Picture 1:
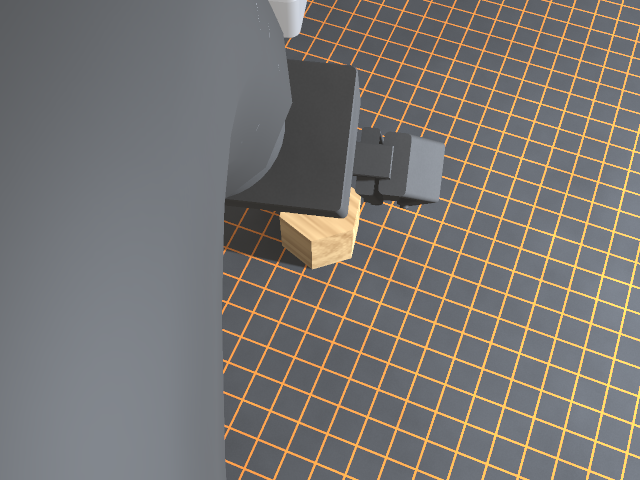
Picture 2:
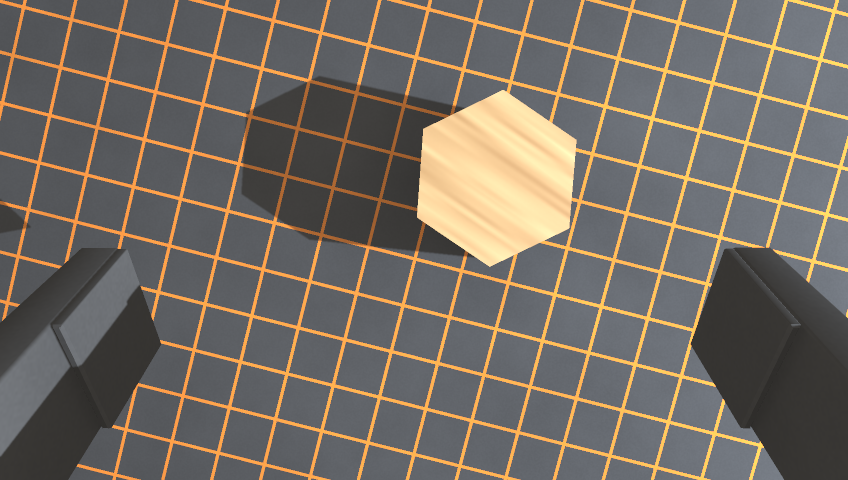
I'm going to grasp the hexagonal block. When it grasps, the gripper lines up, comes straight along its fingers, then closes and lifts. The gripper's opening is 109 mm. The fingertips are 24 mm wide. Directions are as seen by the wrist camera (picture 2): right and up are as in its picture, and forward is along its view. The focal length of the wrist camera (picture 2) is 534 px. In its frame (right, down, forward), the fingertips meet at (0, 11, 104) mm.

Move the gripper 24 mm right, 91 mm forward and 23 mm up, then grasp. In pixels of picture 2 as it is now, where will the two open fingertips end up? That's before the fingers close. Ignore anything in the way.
(340, 207) and (639, 207)

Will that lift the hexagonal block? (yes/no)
yes

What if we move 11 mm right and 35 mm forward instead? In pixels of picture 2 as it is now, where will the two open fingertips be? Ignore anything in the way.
(256, 284) and (675, 283)

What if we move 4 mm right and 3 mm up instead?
(168, 283) and (727, 283)

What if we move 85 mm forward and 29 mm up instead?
(270, 191) and (579, 190)

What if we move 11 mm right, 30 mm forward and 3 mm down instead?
(251, 298) and (683, 298)

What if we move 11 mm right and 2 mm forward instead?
(208, 297) and (758, 297)

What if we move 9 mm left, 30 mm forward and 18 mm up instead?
(171, 215) and (605, 215)

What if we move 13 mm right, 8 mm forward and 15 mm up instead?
(227, 225) and (745, 224)
